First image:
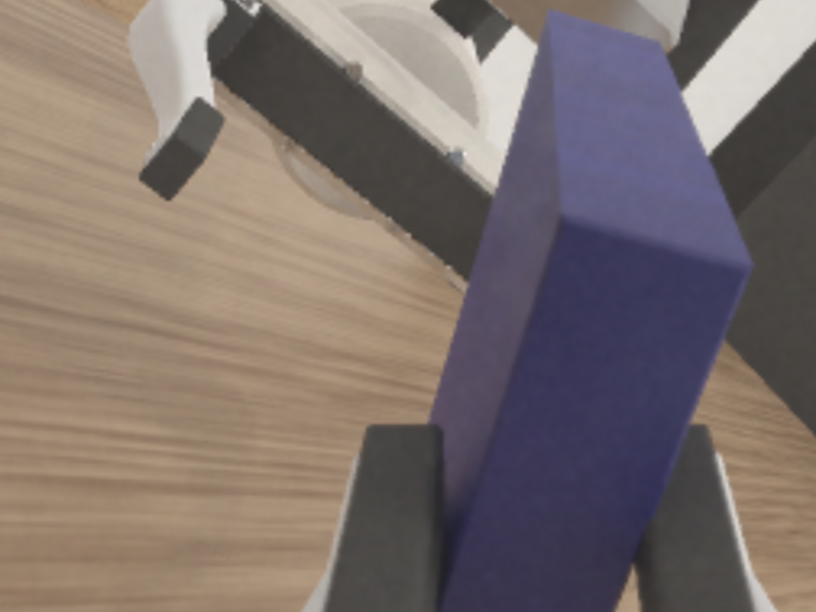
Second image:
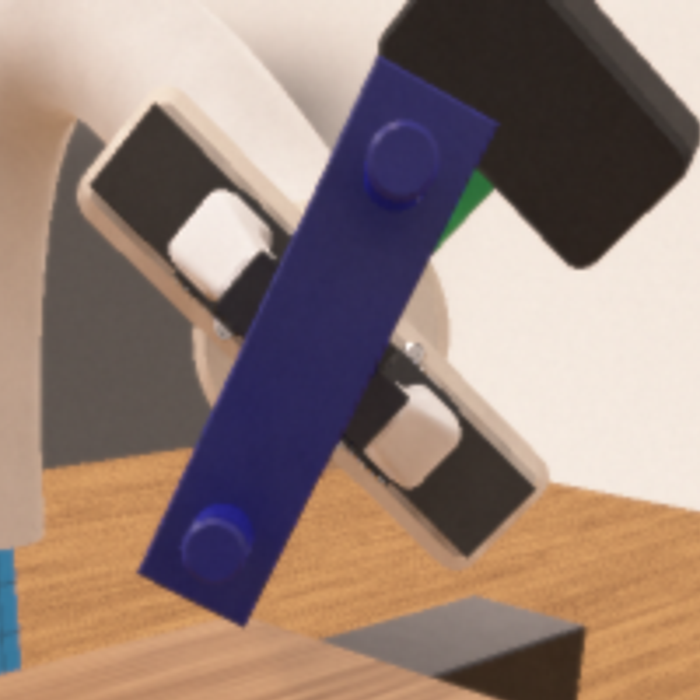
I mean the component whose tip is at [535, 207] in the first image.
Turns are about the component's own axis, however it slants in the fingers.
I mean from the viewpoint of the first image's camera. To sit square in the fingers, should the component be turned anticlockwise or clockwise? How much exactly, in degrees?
Anticlockwise, 16 deg

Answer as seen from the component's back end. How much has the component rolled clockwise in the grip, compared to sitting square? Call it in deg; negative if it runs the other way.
16

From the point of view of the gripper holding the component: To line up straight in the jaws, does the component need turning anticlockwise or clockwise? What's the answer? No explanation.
Anticlockwise

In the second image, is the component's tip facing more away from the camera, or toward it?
Toward
